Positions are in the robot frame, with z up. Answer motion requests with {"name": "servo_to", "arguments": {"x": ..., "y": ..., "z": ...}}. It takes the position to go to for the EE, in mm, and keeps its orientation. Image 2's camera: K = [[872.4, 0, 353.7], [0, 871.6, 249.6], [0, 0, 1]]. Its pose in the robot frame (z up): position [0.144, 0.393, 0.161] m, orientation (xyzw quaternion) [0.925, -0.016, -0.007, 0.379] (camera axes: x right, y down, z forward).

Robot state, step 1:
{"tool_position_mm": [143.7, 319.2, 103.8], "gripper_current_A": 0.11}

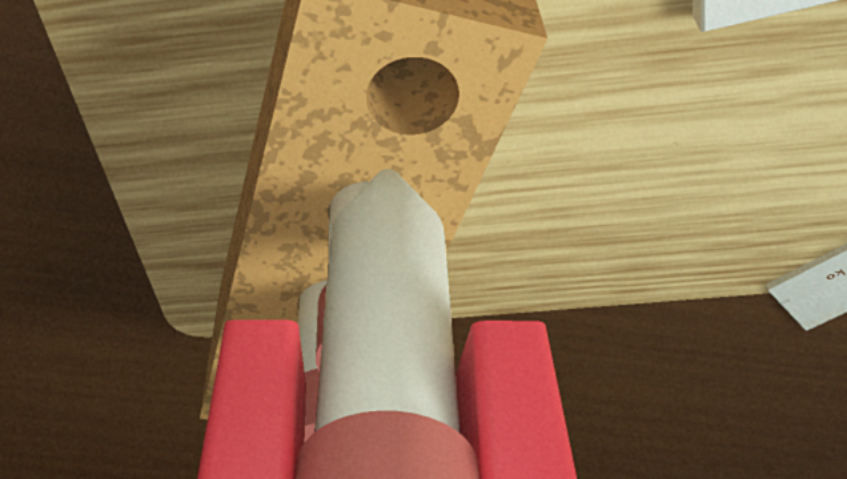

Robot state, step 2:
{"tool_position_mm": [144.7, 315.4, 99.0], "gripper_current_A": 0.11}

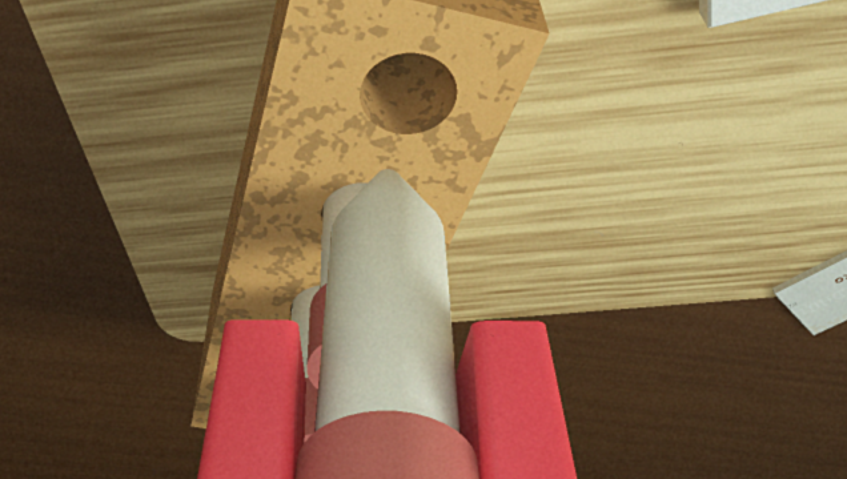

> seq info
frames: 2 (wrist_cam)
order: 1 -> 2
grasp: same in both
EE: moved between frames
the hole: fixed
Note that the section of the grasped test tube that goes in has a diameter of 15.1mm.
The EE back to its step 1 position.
{"name": "servo_to", "arguments": {"x": 143.7, "y": 319.2, "z": 103.8}}
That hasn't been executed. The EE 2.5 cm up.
{"name": "servo_to", "arguments": {"x": 144.7, "y": 315.4, "z": 124.0}}
